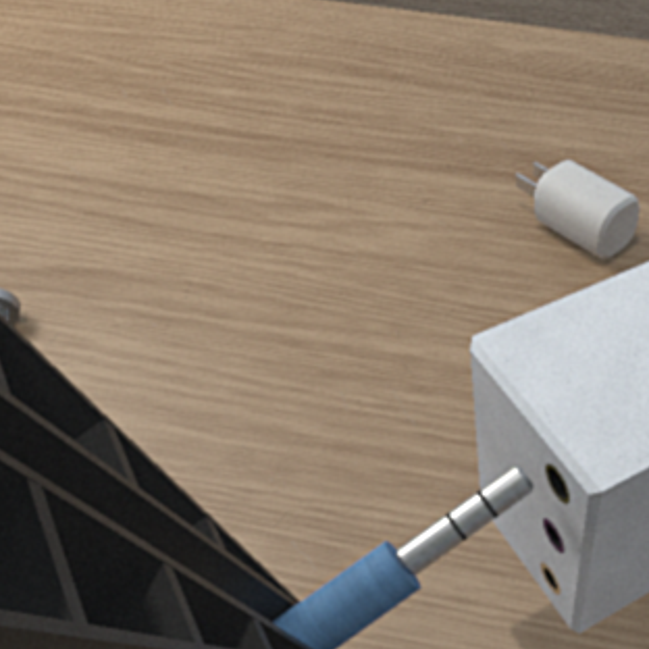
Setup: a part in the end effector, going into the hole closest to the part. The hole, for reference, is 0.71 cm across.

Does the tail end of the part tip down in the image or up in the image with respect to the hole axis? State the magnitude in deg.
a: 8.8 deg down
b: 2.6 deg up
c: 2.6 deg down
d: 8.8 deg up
a
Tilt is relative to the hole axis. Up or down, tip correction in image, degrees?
Down 8.8°
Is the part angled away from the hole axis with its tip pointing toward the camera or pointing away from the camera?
Toward
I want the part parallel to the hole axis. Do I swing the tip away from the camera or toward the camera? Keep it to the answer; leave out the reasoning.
Away
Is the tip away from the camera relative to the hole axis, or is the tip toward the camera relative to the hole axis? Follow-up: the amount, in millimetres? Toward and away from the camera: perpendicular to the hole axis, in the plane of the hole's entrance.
Away, 4.3 mm
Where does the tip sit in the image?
[527, 476]
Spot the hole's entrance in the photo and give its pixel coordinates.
[557, 483]
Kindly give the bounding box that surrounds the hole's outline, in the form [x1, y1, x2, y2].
[547, 467, 567, 500]
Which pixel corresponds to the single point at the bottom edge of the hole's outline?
[565, 500]
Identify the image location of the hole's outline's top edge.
[549, 467]
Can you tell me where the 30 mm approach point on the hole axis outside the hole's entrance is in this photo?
[419, 554]
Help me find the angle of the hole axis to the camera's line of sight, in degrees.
69.3 deg
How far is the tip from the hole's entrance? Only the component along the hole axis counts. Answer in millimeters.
3.4 mm
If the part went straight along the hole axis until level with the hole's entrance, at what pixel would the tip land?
[541, 468]
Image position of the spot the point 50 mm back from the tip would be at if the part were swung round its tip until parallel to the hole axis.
[287, 596]
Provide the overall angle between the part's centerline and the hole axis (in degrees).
19.4 deg
